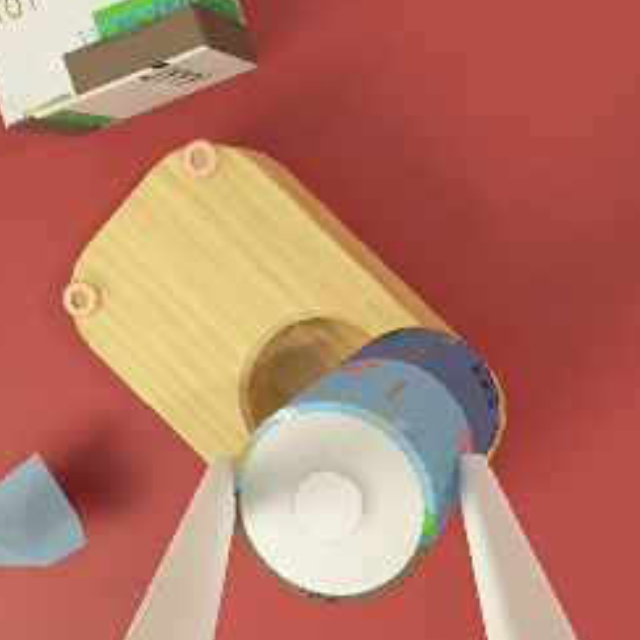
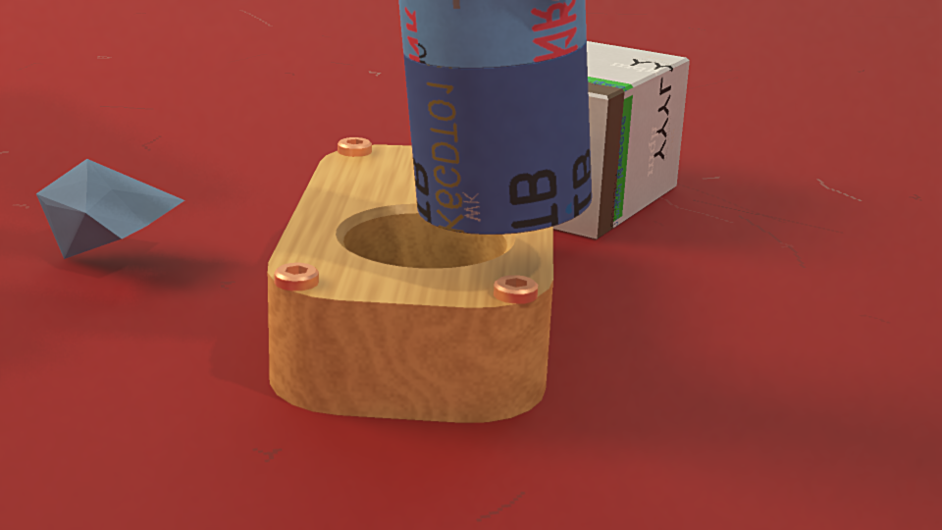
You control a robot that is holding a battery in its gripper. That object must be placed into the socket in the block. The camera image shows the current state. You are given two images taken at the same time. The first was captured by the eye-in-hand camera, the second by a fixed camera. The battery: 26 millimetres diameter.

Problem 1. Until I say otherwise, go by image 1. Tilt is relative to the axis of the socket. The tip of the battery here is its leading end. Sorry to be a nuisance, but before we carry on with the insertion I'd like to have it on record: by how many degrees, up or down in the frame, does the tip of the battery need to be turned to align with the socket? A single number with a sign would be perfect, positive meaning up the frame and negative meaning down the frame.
-5.1°
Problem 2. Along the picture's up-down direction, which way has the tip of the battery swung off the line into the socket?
Upward
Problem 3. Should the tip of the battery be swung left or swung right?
It should be swung left.
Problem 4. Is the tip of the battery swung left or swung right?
It's swung right.
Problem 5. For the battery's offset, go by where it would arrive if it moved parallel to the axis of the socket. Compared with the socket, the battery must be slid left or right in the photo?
Left
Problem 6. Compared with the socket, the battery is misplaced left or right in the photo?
Right
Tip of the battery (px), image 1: (418, 407)
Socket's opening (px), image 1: (321, 396)
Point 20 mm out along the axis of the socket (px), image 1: (291, 415)
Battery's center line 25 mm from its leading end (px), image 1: (380, 450)
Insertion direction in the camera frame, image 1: [0.20, -0.15, 0.97]
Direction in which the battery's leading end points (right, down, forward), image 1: [0.26, -0.24, 0.94]
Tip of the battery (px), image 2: (504, 203)
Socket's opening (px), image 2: (425, 234)
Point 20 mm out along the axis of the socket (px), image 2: (429, 113)
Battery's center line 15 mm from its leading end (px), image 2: (498, 106)
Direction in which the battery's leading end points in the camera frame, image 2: [0.07, 0.92, 0.39]
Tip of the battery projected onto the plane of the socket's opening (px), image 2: (501, 269)
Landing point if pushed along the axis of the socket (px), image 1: (428, 398)
